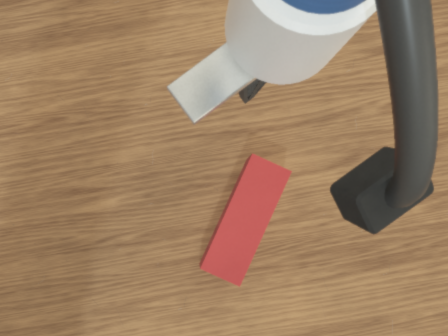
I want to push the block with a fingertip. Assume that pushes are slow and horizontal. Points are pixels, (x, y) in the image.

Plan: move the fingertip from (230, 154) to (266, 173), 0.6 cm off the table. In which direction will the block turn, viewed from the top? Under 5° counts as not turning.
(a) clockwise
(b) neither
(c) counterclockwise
a
